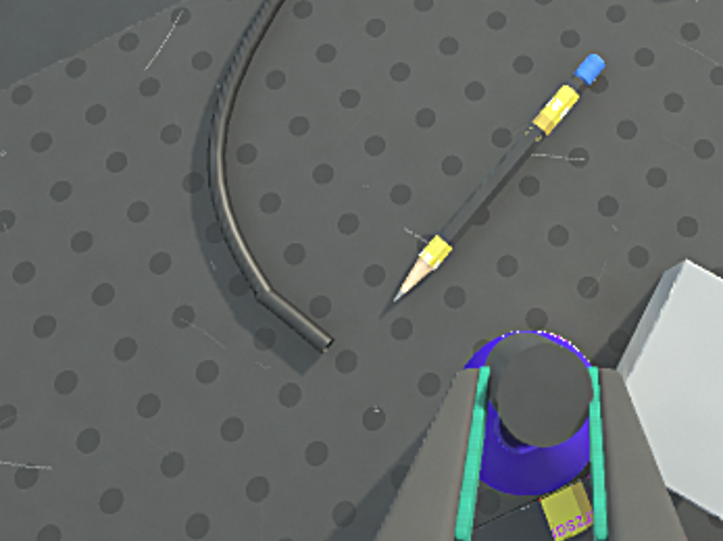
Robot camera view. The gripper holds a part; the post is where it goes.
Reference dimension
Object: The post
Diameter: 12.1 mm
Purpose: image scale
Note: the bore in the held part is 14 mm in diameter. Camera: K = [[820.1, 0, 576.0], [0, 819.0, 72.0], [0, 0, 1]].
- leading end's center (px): [524, 374]
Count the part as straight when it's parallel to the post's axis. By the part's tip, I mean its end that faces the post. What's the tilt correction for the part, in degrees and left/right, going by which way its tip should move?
10° right
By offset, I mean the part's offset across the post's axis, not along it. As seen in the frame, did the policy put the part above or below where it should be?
Above
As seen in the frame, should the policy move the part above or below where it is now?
Below
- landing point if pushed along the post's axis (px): [524, 374]
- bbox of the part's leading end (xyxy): [482, 331, 564, 418]
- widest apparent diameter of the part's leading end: 88 px
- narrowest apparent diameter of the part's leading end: 81 px
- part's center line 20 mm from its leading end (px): [537, 387]
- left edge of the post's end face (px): [494, 425]
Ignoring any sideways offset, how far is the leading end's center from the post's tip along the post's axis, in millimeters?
Can't tell exactly when looking along the axis: roughly 0 to 21 mm. A side view would help.
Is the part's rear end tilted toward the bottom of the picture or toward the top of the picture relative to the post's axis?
down
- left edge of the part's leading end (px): [482, 375]
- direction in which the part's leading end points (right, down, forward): [-0.20, 0.23, 0.95]
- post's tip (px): [521, 425]
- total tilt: 11 degrees
